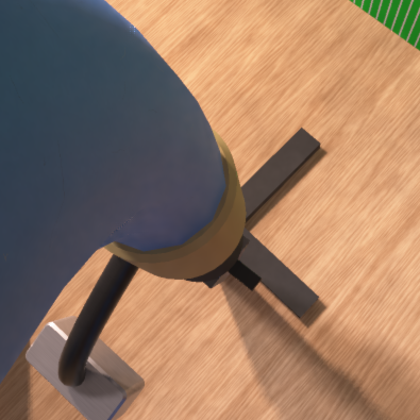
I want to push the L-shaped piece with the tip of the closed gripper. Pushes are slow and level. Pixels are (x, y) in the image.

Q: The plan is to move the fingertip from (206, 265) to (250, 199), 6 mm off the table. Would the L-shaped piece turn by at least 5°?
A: Yes.

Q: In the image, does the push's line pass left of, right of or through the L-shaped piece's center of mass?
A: Left of it

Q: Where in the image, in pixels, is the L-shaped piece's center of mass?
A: (265, 220)
